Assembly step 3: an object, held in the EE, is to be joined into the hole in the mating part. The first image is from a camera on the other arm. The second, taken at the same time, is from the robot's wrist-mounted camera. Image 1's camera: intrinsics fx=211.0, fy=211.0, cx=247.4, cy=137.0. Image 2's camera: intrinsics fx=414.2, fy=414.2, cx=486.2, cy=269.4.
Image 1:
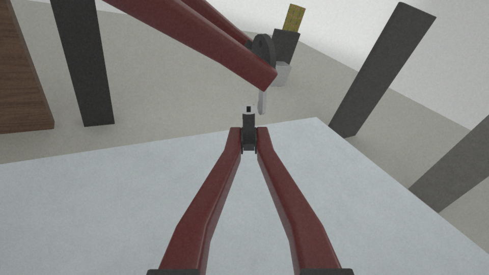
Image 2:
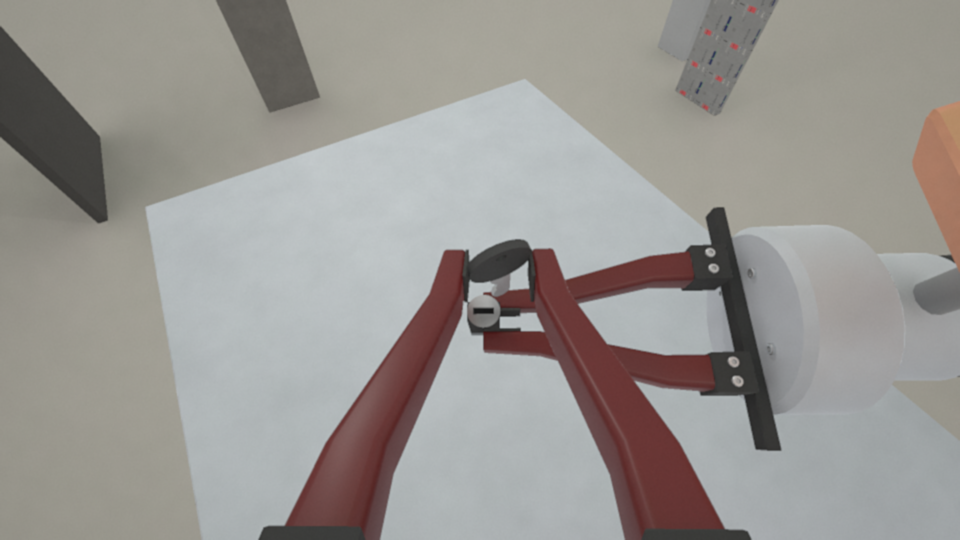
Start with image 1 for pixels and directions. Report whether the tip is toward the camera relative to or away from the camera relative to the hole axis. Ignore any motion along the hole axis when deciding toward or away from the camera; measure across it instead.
toward
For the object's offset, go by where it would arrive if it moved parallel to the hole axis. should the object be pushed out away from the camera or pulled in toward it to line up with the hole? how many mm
pushed out away from the camera, 6.8 mm
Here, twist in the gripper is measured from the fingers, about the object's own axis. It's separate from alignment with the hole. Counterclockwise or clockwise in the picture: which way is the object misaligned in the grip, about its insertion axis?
counterclockwise
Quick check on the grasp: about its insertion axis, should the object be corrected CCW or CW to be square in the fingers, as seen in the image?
CW
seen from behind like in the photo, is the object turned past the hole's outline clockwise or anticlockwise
anticlockwise
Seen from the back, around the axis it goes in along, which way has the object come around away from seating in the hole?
Counterclockwise
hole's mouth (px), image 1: [248, 109]
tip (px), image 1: [261, 113]
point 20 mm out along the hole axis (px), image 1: [248, 81]
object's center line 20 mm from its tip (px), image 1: [261, 85]
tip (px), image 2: [499, 292]
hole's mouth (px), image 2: [483, 310]
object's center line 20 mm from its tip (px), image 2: [499, 277]
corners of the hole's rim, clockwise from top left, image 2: [473, 307], [494, 307], [494, 314], [473, 314]
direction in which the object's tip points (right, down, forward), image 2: [0.03, 0.36, 0.93]
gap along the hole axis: 0.1 mm
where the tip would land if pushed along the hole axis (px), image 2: [499, 292]
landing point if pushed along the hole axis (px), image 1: [261, 114]
